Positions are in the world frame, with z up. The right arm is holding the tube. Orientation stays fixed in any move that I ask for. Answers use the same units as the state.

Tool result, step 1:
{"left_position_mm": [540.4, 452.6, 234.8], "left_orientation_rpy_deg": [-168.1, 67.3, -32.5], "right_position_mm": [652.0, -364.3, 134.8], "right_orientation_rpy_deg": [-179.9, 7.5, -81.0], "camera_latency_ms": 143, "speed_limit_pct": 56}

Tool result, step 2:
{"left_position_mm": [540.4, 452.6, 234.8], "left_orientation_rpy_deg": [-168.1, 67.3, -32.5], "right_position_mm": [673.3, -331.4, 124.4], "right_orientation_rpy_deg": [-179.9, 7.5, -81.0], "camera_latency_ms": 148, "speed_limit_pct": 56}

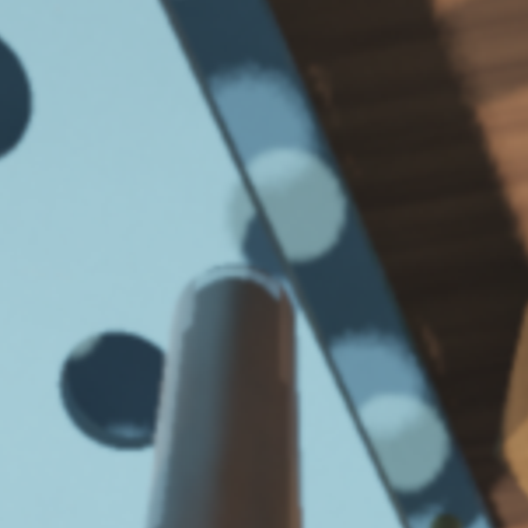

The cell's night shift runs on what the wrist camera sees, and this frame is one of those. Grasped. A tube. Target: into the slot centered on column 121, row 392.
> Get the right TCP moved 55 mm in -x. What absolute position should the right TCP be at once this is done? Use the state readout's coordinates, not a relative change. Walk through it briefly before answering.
Now at [673.3, -331.4, 124.4]
Move by [-55.0, 0.0, 0.0]
x: 673.3 - 55.0 = 618.3
y: -331.4 + 0.0 = -331.4
z: 124.4 + 0.0 = 124.4
Answer: [618.3, -331.4, 124.4]
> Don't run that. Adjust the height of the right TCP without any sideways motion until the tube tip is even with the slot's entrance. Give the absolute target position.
[673.3, -331.4, 111.9]
